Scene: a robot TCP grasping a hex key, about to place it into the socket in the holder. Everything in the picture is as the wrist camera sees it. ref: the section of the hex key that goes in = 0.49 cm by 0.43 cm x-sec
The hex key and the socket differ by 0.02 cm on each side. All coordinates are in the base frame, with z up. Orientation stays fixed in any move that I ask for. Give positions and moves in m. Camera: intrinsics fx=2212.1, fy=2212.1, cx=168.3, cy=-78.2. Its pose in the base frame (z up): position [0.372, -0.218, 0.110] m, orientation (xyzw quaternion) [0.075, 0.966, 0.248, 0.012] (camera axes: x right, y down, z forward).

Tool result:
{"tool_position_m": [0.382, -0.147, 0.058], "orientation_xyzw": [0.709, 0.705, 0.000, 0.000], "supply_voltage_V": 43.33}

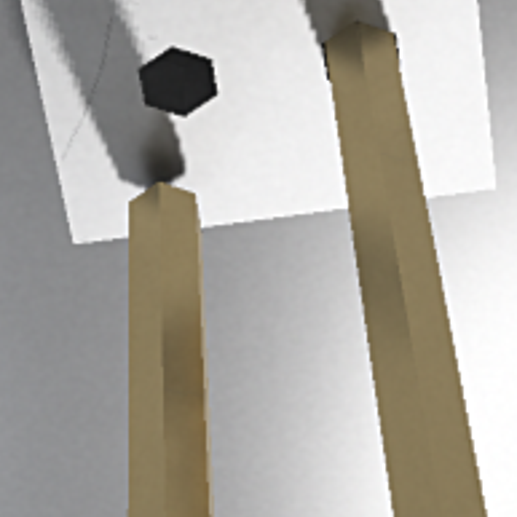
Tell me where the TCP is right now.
[0.382, -0.147, 0.058]
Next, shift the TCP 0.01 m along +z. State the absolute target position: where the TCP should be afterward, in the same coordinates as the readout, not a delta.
[0.382, -0.147, 0.068]
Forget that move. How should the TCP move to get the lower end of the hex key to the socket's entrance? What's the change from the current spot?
[-0.002, -0.008, -0.002]
